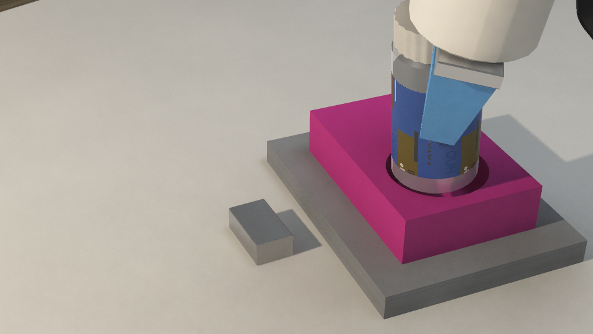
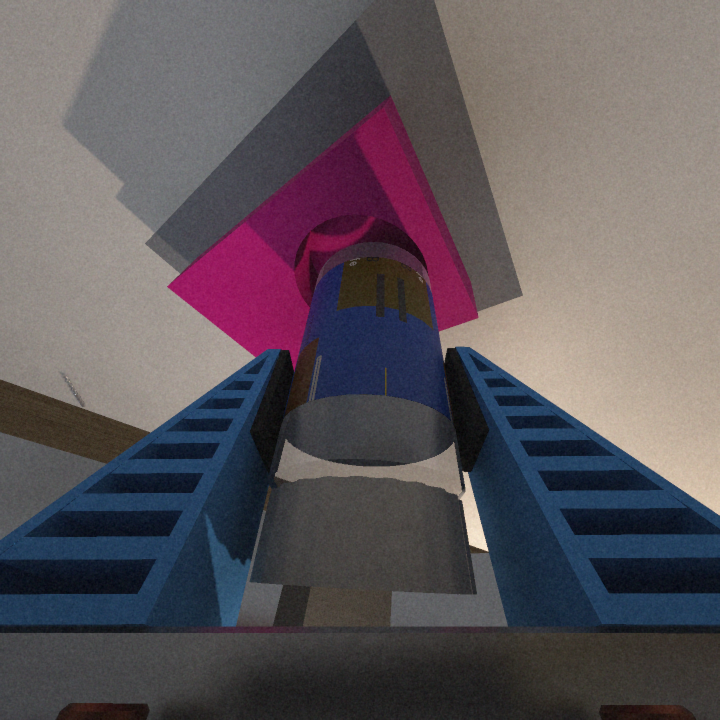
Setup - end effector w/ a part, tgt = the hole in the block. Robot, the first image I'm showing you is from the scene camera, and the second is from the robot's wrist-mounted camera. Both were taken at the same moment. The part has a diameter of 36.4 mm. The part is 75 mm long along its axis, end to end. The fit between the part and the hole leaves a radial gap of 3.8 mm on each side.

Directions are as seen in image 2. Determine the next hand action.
Tilt the part's tail end 5° left and 2° toward the camera, pivoting on its leading end. Shift the part 0.5 cm left. Then guide it straight in.
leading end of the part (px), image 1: [434, 169]
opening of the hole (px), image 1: [437, 167]
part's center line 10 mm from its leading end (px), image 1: [434, 150]
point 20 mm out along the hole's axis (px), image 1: [441, 127]
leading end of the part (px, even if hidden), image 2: [373, 291]
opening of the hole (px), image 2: [360, 284]
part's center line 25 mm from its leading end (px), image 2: [370, 349]
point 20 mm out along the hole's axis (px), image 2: [350, 324]
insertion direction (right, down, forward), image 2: [0.13, -0.74, 0.67]
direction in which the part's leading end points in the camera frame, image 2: [0.04, -0.77, 0.63]
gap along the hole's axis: 0.2 cm
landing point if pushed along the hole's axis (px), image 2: [373, 288]
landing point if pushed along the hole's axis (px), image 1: [433, 173]

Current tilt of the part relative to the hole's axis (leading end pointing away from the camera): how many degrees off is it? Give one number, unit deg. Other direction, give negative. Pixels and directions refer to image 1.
5
